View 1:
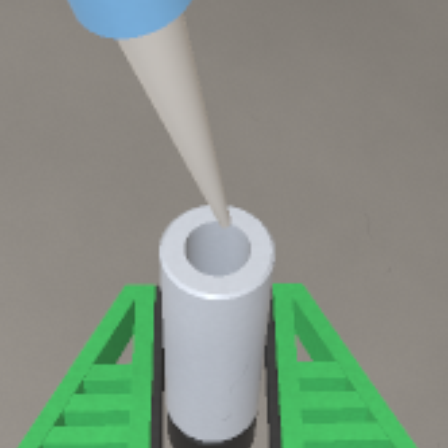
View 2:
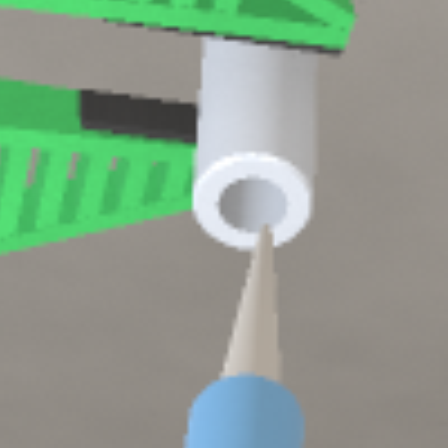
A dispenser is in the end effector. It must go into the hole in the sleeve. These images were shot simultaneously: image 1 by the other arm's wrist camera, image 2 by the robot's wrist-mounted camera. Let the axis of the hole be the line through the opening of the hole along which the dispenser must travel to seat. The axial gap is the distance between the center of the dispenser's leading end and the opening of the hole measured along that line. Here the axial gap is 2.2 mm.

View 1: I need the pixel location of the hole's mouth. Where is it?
(217,248)
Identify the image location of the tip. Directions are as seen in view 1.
(225,223)
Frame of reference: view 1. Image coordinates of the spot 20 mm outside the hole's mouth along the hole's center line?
(222,117)
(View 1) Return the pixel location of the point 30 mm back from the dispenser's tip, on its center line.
(150,26)
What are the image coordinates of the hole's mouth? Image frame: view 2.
(252,205)
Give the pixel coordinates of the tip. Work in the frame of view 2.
(265,230)
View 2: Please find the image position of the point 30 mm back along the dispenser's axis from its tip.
(249,395)
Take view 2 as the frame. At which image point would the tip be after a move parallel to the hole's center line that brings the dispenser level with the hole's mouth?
(266,214)
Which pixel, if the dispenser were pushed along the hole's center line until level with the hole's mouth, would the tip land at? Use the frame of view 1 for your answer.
(225,235)
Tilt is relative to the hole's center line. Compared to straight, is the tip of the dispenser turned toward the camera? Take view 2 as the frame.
No
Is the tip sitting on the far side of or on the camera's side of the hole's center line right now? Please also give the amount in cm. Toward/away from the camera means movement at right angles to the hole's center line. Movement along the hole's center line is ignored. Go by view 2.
far side, 0.11 cm
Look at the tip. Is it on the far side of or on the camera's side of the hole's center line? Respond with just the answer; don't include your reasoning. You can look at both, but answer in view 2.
far side
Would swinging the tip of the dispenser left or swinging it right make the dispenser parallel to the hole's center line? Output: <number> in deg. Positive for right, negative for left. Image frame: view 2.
-1.7
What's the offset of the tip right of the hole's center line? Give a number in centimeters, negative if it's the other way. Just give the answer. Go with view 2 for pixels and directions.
+0.14
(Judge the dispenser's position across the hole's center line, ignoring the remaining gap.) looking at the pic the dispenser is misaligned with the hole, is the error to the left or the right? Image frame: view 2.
to the right
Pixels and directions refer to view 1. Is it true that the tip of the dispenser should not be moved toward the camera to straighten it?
No
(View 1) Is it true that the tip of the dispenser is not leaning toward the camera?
Yes
